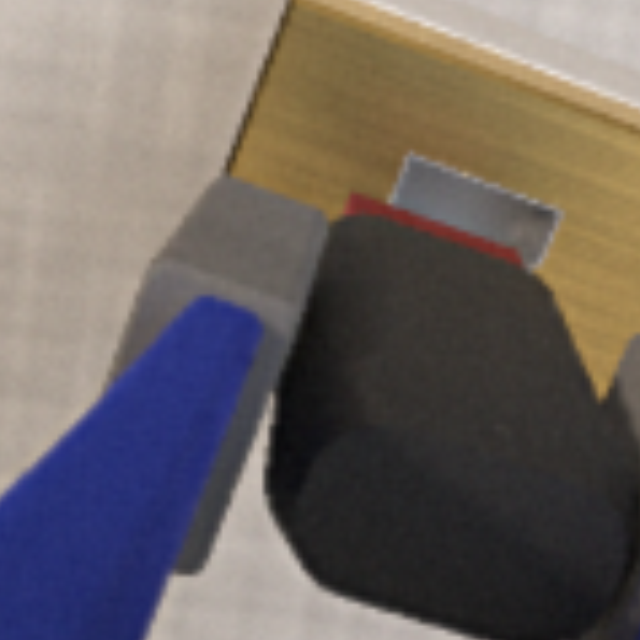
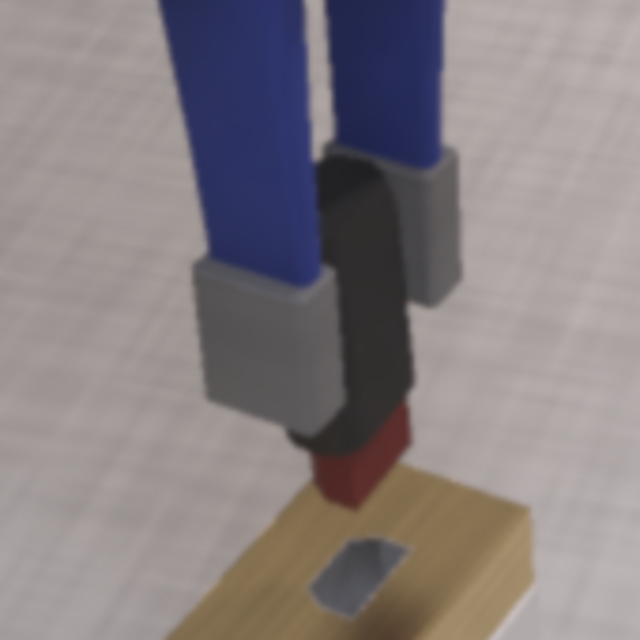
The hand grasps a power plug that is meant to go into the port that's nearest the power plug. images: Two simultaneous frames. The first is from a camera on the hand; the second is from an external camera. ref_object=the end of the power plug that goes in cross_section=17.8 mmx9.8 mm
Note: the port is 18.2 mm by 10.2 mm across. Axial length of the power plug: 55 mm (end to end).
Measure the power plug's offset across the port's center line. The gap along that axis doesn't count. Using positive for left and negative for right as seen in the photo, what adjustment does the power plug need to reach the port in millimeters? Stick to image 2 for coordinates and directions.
+2.3 mm

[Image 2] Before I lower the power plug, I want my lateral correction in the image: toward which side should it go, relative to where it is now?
The left.

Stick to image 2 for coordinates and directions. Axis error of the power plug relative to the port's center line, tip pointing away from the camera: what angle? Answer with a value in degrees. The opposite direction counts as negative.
+2

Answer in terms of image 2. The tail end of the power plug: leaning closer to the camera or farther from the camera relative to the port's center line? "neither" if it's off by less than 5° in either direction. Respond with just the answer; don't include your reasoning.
neither

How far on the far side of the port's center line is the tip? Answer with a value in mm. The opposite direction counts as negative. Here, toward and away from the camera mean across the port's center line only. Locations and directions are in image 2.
+5.7

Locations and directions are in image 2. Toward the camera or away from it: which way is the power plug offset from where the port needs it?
Away

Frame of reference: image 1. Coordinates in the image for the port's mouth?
[469, 225]

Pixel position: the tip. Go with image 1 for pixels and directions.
[417, 264]

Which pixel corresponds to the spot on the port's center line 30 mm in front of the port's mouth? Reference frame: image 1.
[485, 312]

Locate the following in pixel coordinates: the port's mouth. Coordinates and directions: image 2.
[355, 573]

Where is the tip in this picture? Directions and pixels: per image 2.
[359, 469]

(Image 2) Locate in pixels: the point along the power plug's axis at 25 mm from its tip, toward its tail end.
[344, 352]

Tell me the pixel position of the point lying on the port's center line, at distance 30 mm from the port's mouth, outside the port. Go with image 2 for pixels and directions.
[341, 435]

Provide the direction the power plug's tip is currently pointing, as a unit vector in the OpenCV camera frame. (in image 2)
[0.05, 0.73, 0.68]

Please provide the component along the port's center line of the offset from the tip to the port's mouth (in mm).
17.6

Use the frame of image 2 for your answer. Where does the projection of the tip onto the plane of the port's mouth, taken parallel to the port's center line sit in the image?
[367, 548]

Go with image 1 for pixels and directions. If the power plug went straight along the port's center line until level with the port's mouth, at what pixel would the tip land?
[415, 218]
